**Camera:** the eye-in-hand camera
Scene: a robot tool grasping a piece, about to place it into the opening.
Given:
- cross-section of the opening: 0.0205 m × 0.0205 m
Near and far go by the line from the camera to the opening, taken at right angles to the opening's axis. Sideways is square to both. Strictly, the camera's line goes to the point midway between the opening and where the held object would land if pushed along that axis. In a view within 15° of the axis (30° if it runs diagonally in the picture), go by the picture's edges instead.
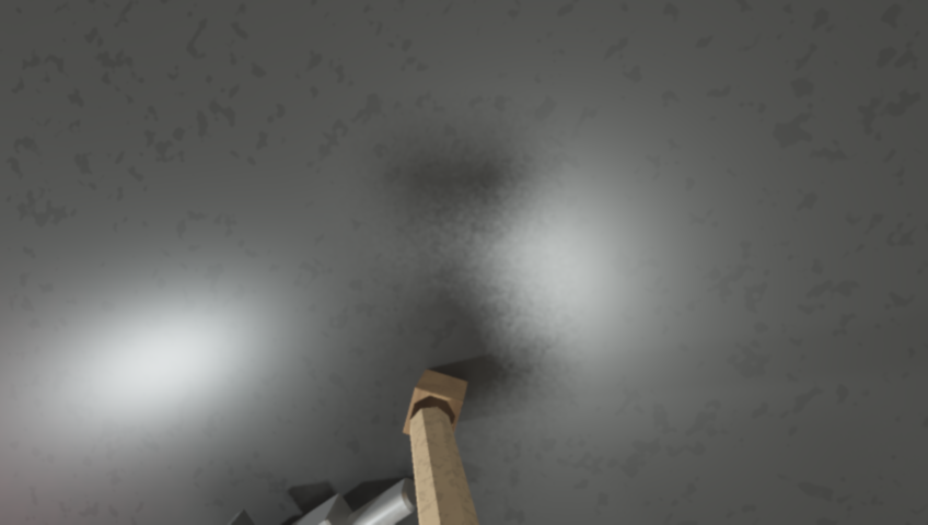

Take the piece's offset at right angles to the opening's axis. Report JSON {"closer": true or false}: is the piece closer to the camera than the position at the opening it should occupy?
{"closer": false}
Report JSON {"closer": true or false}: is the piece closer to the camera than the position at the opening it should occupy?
{"closer": false}
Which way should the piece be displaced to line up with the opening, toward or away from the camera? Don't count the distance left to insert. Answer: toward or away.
toward
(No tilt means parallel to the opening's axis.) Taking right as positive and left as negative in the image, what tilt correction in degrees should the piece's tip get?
17.6°
